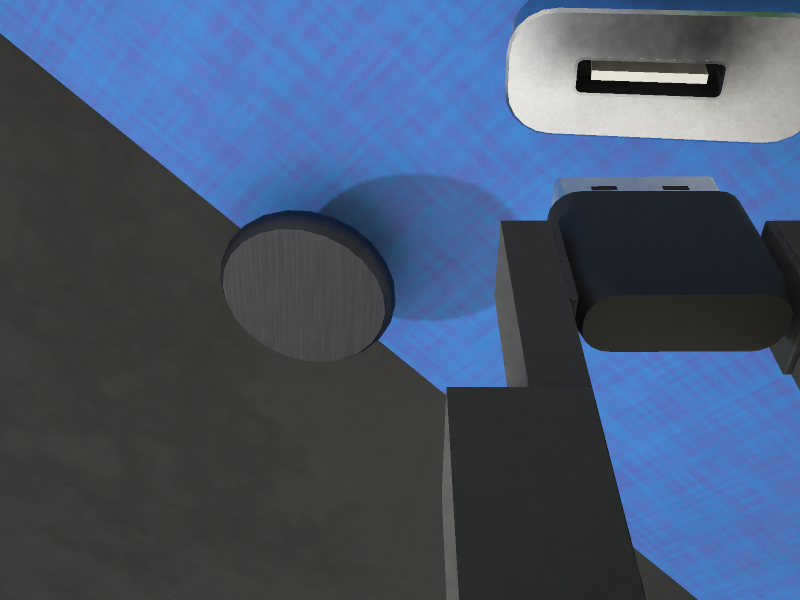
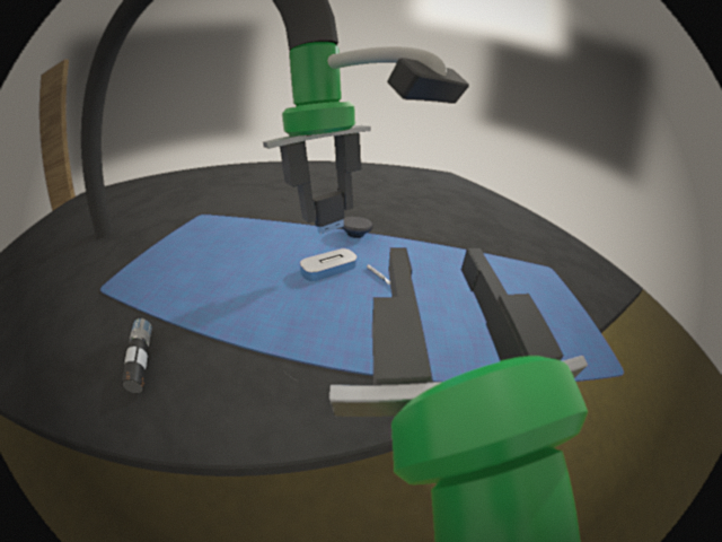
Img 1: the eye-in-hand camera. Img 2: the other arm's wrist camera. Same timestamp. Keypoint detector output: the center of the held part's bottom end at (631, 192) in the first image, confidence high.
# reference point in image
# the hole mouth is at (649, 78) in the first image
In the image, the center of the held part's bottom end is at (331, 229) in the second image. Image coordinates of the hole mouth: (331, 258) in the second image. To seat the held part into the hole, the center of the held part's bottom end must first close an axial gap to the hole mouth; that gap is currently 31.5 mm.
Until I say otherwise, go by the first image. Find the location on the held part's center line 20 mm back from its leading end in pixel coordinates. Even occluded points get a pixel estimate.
(656, 252)
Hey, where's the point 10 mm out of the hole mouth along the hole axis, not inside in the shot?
(651, 98)
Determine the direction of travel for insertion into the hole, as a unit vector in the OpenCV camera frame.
[0.17, -0.61, 0.77]
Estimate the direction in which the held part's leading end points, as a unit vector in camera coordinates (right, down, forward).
[0.00, -0.62, 0.78]
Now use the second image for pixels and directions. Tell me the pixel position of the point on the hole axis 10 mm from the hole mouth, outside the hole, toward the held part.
(331, 250)
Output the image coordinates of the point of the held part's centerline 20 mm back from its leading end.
(329, 212)
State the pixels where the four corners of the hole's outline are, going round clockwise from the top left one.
(318, 260), (340, 254), (344, 256), (321, 263)
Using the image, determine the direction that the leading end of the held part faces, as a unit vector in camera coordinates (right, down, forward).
[0.04, 0.78, 0.62]
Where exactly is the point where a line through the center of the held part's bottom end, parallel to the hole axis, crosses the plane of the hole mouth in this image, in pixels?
(329, 254)
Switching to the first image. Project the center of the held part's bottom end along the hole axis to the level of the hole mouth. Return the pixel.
(625, 119)
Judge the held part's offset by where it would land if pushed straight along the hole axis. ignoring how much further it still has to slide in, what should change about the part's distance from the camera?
make it closer
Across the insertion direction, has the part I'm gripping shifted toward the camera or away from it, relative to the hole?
It has shifted away from the camera.
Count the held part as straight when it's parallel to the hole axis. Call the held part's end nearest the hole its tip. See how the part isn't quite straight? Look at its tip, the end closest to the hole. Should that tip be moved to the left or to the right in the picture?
Right
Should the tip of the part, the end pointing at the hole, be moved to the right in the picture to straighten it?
Yes
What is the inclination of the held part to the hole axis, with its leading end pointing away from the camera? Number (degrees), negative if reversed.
-3
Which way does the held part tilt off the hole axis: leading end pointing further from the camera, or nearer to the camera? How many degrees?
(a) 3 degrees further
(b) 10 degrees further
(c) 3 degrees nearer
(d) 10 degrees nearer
c
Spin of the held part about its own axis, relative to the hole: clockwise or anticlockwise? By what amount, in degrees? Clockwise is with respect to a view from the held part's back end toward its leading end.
Clockwise, 2 degrees
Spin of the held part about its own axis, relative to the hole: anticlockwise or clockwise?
Clockwise
